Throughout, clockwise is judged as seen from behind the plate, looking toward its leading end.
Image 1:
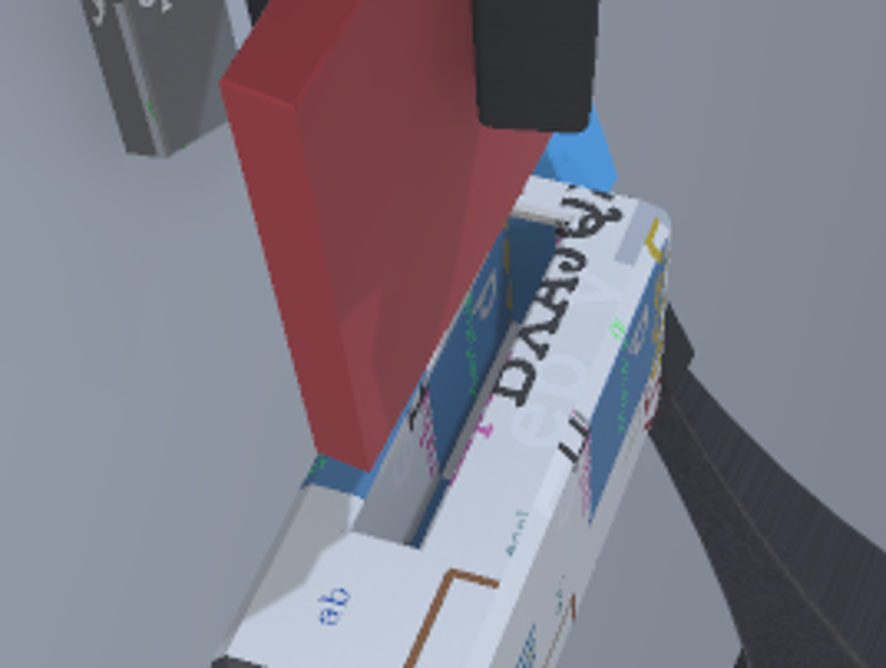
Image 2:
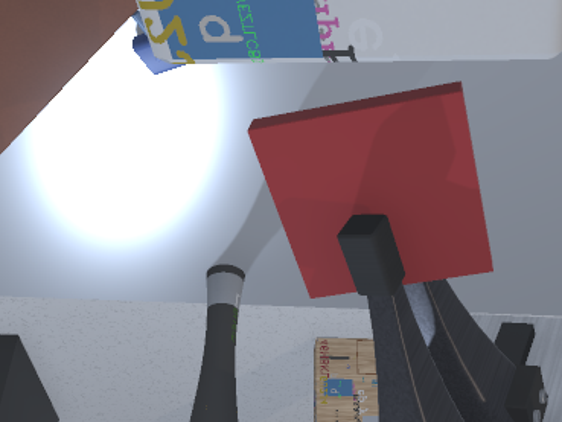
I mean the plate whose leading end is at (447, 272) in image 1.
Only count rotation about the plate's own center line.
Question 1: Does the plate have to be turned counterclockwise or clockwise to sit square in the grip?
counterclockwise
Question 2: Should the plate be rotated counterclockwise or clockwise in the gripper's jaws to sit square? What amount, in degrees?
19.1° counterclockwise
